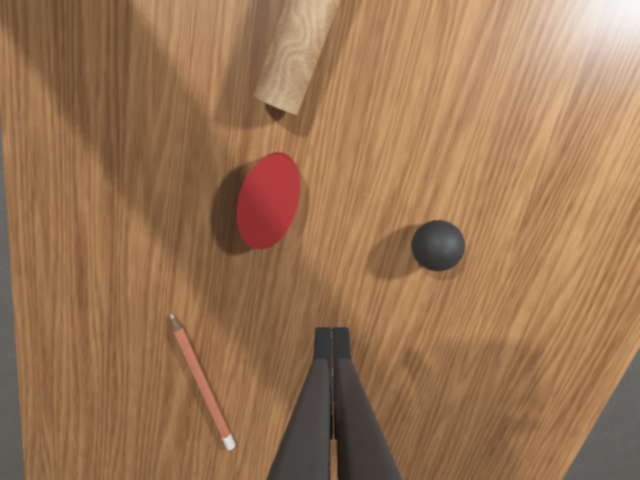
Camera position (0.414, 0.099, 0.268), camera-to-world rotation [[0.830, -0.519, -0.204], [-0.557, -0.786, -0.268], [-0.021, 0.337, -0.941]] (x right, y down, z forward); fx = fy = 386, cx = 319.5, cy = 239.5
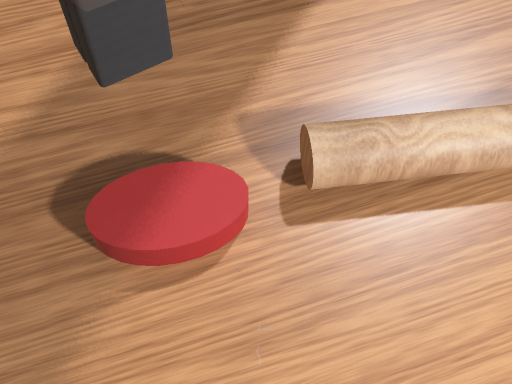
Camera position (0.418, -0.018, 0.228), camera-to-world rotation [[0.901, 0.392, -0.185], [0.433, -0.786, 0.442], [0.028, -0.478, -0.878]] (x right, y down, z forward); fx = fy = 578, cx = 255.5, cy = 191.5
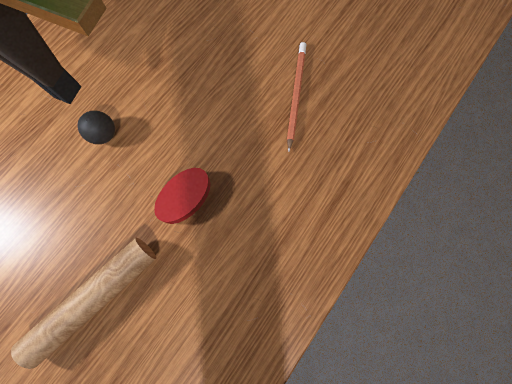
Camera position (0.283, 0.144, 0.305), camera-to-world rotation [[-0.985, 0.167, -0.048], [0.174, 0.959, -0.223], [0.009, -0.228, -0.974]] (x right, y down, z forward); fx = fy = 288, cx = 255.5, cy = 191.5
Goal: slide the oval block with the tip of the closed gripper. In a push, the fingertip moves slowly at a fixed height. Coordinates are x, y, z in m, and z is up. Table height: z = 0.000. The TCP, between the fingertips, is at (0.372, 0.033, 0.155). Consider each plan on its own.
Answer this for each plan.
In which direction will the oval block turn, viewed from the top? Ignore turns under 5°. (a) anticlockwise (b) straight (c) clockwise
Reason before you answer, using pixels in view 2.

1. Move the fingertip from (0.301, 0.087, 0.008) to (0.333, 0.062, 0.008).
Center of mass: (170, 213)
Path: (108, 140) to (141, 212)
Looking along the push, its line passes 0.011 m right of the center of mass.
Pushing on the right turns it counterclockwise.
Answer: a

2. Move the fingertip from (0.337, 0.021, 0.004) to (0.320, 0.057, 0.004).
Center of mass: (170, 213)
Path: (96, 304) to (110, 214)
Looking along the push, its line passes 0.026 m left of the center of mass.
Pushing on the left turns it clockwise.
Answer: c

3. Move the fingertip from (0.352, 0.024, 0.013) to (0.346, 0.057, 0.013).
Center of mass: (170, 213)
Path: (129, 307) to (160, 231)
The line of the push goes through the center of mass.
That leaves almost no lever to turn it.
Answer: b

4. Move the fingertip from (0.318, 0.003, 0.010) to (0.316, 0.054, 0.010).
Center of mass: (170, 213)
Path: (26, 319) to (97, 210)
Looking along the push, its line passes 0.028 m left of the center of mass.
Pushing on the left turns it clockwise.
Answer: c

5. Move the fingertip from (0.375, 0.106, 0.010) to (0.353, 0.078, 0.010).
Center of mass: (170, 213)
Path: (276, 168) to (201, 199)
The line of the push goes through the center of mass.
That leaves almost no lever to turn it.
Answer: b
